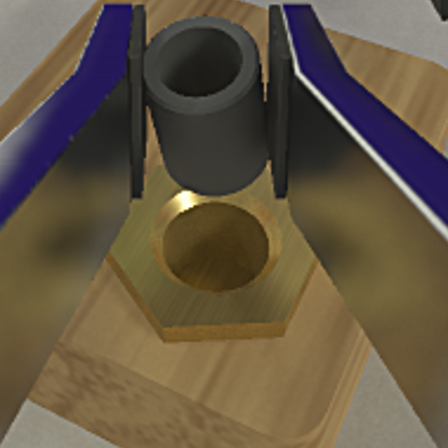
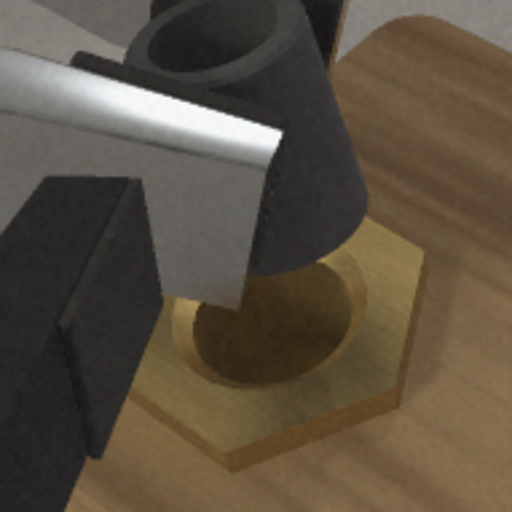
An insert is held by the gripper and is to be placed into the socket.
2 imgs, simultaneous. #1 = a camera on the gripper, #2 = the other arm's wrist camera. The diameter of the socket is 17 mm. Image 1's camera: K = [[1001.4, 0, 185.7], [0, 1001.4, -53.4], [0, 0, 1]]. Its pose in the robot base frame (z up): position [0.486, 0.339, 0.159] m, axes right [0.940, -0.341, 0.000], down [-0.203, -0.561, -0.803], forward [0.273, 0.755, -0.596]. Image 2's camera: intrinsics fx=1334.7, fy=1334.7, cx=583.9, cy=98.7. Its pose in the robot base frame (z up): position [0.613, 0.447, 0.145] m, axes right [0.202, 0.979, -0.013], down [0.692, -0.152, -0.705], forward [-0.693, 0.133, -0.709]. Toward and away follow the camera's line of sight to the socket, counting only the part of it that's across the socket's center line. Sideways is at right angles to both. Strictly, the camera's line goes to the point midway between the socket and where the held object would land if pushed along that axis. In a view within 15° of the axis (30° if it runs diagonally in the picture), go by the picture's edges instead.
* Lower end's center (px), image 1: (216, 147)
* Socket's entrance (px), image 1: (215, 237)
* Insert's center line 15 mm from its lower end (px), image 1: (204, 90)
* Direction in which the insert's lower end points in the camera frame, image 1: [0.13, 0.68, 0.72]
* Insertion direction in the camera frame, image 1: [0.00, 0.80, 0.60]
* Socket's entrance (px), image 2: (270, 306)
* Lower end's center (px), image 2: (286, 216)
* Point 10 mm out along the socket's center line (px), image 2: (252, 247)
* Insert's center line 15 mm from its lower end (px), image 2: (238, 94)
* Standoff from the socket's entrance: 0.0155 m
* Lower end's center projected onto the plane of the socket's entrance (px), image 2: (311, 310)
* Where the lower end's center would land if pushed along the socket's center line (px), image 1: (214, 213)

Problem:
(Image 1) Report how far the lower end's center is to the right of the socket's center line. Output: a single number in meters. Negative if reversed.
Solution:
-0.0003

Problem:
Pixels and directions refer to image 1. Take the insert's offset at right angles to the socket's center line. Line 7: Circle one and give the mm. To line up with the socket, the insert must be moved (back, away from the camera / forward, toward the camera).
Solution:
Forward, toward the camera, 4.6 mm

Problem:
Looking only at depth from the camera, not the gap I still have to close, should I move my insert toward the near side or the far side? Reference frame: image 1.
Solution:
Toward the near side.

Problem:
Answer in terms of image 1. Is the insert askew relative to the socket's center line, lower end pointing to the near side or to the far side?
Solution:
Far side

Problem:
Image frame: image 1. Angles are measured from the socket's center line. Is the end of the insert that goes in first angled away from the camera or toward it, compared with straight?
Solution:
away

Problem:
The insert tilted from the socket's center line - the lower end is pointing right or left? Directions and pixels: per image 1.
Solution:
Right
